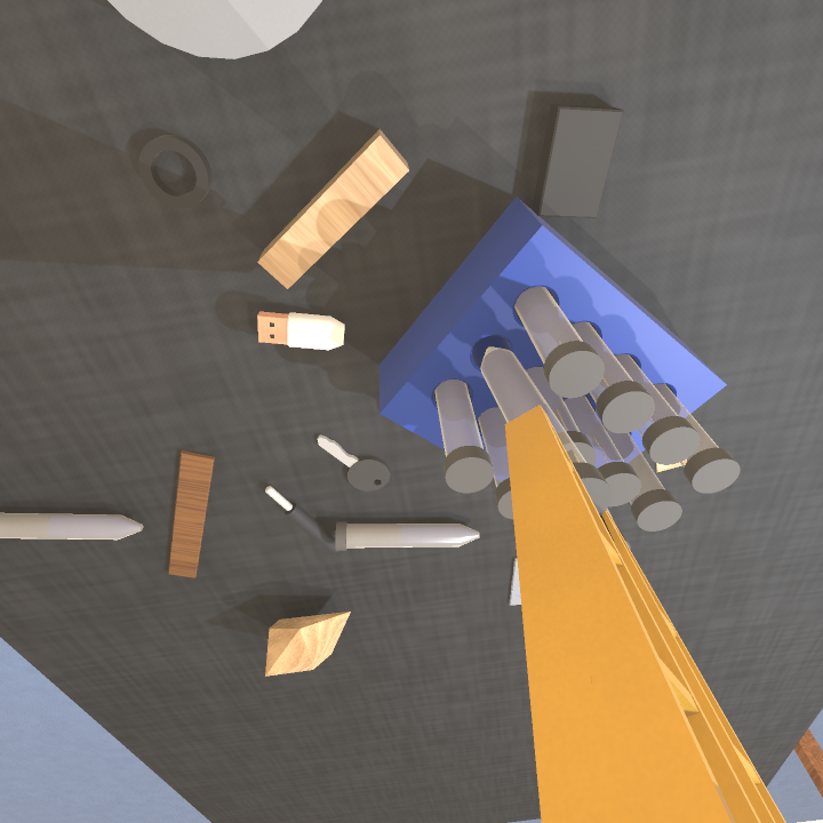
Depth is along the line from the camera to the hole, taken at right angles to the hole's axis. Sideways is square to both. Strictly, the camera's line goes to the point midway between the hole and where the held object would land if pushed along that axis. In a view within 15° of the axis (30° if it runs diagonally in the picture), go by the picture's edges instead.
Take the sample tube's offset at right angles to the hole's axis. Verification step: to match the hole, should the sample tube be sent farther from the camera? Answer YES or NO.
YES
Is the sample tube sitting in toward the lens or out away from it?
in
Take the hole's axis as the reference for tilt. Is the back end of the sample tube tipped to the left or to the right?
right
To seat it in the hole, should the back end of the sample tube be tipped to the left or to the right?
left
